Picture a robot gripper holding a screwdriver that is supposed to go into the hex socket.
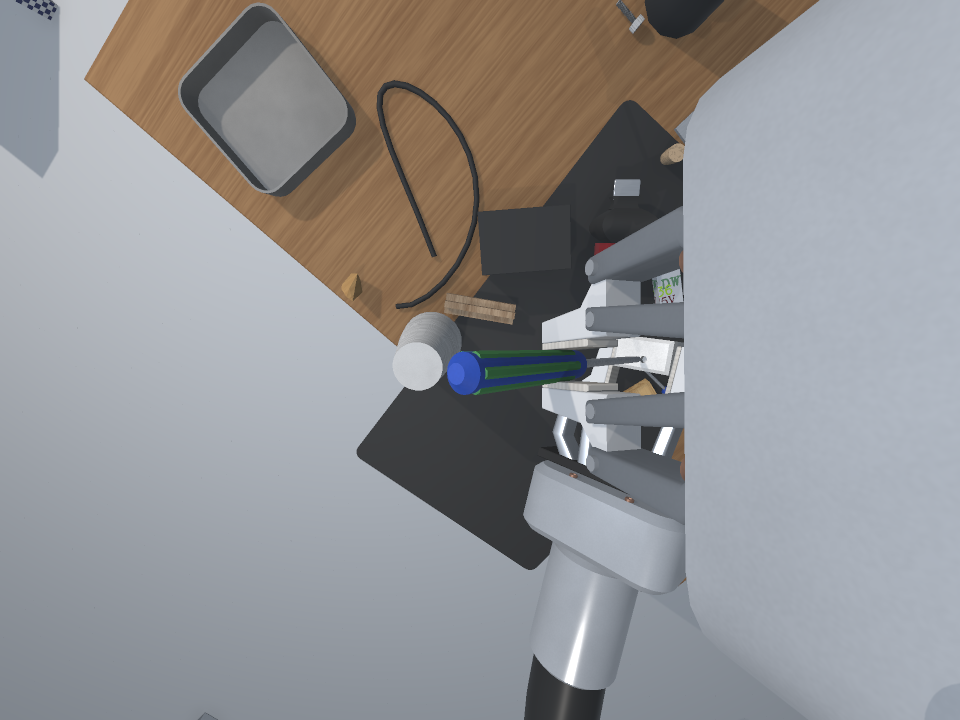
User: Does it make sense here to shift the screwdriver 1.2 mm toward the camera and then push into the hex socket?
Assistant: No. Tilt the screwdriver's tail end 4° away from the camera, pivoting on its tip. Then make that move, and guide it straight in.

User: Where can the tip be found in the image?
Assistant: (637, 359)

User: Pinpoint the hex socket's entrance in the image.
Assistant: (643, 359)

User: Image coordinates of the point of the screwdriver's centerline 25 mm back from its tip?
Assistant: (623, 360)

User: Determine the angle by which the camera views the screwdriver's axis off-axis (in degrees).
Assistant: 16°

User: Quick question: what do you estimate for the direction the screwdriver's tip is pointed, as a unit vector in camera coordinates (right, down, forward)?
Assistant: [0.61, -0.03, 0.79]

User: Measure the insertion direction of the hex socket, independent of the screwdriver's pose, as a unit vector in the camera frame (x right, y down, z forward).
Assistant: [0.66, 0.00, 0.75]

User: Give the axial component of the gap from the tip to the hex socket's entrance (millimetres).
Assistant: 5.6 mm

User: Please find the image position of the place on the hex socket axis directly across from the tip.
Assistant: (639, 359)
